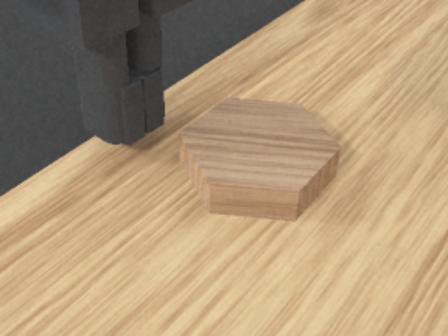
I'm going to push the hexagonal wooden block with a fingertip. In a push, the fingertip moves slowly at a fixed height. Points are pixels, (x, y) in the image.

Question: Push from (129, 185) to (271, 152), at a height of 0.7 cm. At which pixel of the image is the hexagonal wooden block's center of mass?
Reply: (258, 154)

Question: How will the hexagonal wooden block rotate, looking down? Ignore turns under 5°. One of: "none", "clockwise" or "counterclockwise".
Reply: none
